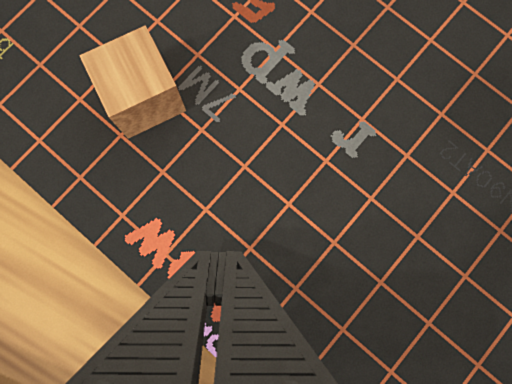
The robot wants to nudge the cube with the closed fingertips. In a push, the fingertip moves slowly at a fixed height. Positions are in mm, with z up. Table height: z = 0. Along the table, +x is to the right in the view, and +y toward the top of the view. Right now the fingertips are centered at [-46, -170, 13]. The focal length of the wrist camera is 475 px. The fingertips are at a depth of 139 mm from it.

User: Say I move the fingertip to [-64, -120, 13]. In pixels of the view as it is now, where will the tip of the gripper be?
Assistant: [164, 94]

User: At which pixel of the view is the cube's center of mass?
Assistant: [136, 85]

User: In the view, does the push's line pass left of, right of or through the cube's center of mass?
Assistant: Right of it

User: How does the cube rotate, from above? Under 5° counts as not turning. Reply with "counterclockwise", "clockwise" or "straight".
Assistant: counterclockwise

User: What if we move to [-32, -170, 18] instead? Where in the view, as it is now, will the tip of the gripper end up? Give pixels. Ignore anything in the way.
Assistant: [268, 256]
